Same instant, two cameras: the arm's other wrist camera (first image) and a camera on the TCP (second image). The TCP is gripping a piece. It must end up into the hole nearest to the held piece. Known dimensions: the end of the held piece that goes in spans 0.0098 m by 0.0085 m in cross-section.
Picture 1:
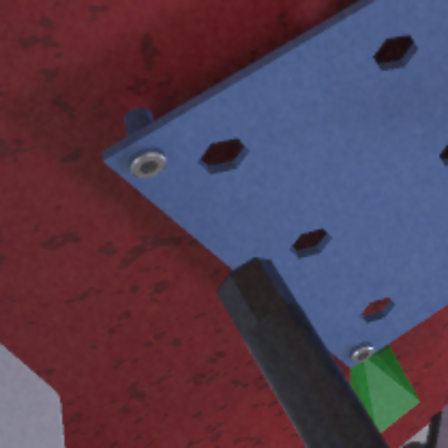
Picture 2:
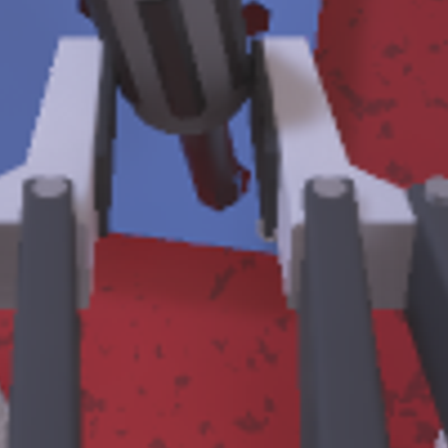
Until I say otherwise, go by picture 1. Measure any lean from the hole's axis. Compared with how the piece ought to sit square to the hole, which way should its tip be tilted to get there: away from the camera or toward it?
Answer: Away from the camera
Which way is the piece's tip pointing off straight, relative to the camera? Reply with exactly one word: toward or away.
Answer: toward
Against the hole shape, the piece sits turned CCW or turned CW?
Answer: CCW
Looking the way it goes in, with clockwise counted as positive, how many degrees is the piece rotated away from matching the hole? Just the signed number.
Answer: -8
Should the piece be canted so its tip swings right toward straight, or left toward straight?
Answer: Right
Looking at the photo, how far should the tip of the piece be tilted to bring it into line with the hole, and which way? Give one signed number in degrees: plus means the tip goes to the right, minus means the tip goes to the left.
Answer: 13°
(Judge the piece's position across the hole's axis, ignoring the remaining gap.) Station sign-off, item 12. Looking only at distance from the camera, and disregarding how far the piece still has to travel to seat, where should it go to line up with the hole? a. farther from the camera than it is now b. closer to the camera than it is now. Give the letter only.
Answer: a
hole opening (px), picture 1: [224, 156]
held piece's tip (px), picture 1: [242, 273]
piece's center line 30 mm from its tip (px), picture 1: [339, 433]
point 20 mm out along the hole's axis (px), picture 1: [247, 234]
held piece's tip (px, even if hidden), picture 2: [220, 192]
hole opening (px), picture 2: [231, 179]
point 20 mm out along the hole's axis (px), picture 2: [228, 163]
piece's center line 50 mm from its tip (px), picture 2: [181, 51]
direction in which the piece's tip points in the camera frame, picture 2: [0.17, 0.57, 0.80]
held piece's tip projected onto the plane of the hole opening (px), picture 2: [225, 216]
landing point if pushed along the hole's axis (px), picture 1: [202, 133]
